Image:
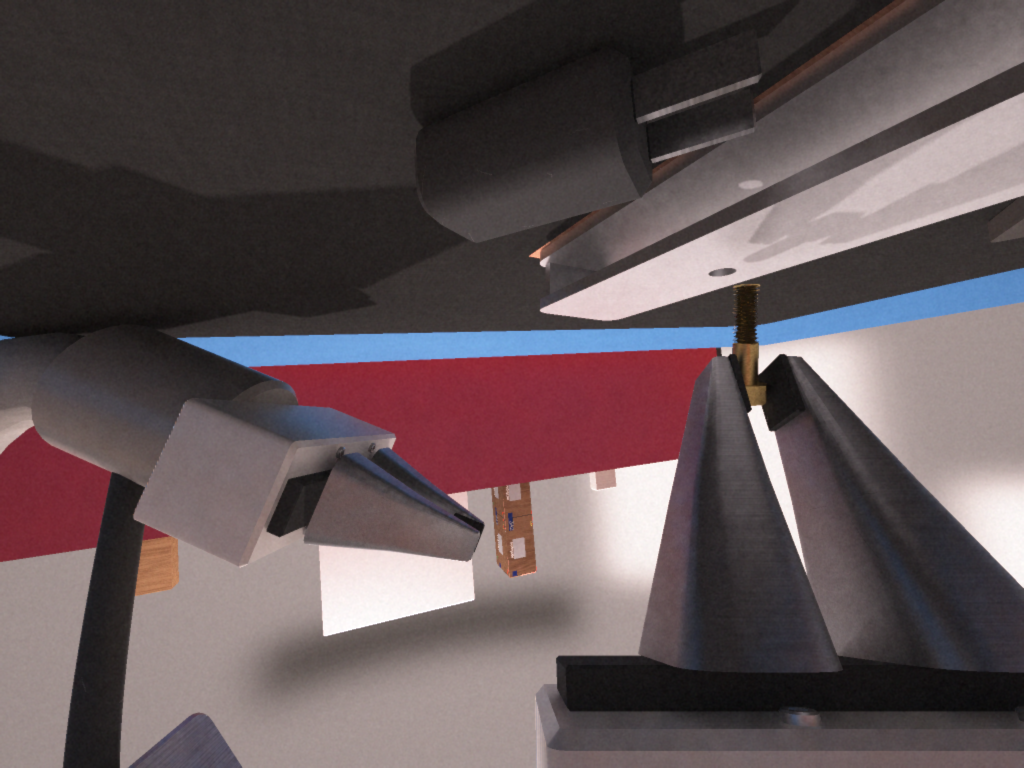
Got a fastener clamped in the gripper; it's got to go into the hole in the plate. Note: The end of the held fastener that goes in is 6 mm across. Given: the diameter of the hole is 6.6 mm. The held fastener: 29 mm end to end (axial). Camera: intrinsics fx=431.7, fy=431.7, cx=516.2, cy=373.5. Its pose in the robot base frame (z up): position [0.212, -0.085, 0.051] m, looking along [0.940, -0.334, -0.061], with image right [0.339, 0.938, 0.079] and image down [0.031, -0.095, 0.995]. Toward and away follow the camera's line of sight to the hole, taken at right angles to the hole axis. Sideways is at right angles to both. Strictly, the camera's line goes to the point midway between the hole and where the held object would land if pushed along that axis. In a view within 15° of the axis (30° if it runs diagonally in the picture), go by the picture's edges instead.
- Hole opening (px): [722, 272]
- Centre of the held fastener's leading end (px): [746, 284]
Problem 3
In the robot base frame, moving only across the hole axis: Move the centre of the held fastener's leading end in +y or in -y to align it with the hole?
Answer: -y
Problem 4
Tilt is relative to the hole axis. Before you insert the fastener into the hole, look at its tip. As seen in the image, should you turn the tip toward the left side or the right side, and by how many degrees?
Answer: The left side, 3 degrees
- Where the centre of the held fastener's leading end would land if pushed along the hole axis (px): [745, 263]
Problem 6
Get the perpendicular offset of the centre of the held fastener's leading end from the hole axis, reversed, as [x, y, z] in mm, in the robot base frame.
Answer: [4.9, -4.6, 0.0]
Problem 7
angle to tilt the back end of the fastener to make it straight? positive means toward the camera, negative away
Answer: +12°
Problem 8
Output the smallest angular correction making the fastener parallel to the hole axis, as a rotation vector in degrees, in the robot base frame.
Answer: [-2, -12, -1]
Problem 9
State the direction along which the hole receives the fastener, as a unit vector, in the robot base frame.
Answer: [0.06, 0.06, -1.00]
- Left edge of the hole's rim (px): [708, 274]
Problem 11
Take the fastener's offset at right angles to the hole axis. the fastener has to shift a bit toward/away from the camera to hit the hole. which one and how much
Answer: away, 4.2 mm
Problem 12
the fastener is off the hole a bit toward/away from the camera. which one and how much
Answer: toward, 4.2 mm
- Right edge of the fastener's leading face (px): [760, 283]
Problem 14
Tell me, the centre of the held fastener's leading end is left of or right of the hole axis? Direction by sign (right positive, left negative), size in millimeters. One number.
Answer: 5.2
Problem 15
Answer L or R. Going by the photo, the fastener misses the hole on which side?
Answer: R
